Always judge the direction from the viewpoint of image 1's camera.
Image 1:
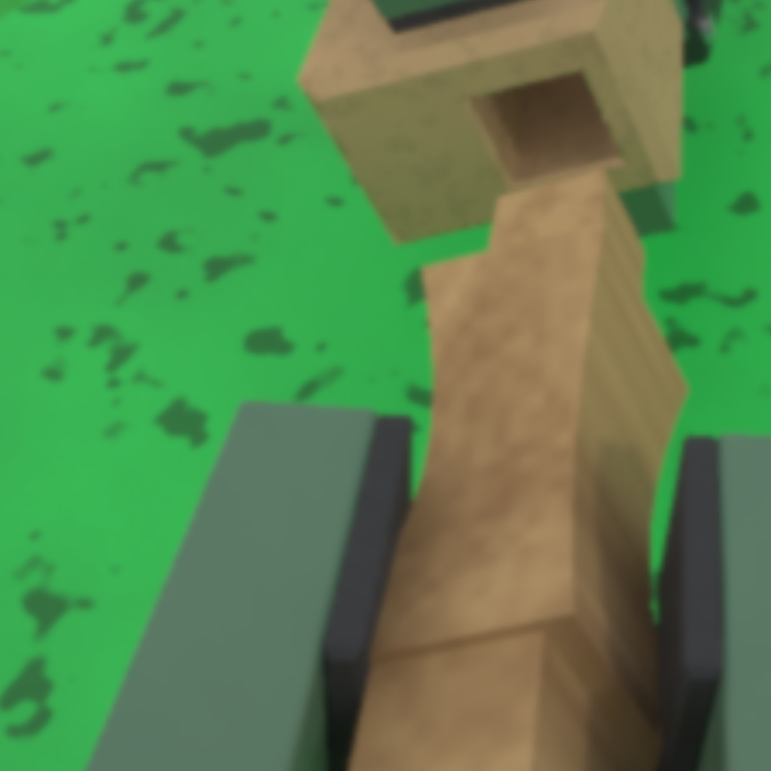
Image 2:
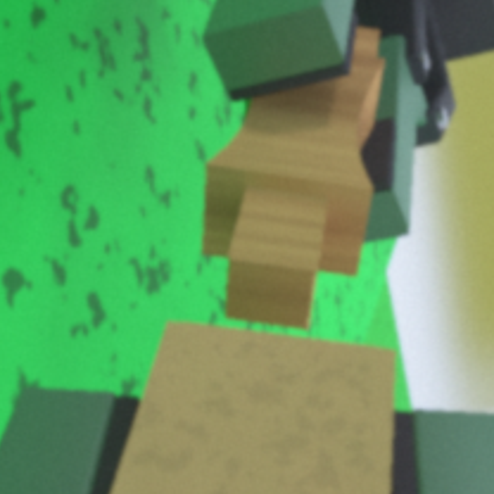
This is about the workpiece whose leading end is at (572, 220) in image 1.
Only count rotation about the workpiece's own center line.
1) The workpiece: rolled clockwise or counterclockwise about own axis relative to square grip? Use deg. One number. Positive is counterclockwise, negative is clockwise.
+25
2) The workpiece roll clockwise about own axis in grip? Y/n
No
